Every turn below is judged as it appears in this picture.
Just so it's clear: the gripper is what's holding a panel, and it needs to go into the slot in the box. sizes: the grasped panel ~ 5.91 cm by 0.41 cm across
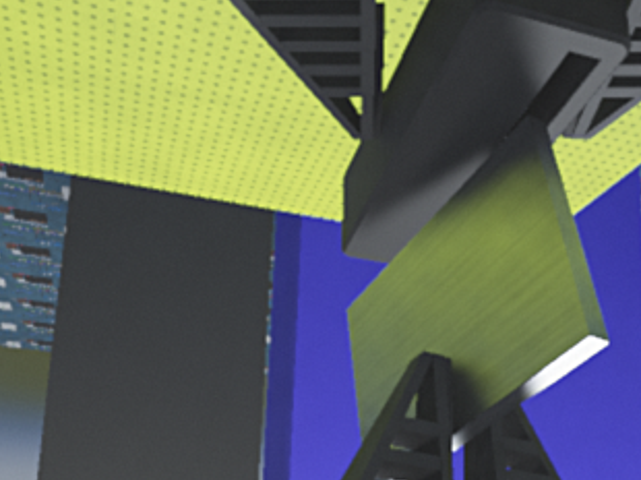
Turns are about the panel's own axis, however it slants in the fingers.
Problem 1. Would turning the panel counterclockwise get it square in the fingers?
Yes

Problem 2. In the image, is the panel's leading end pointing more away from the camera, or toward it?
Away

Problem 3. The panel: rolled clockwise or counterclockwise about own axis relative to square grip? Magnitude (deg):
Clockwise, 6°
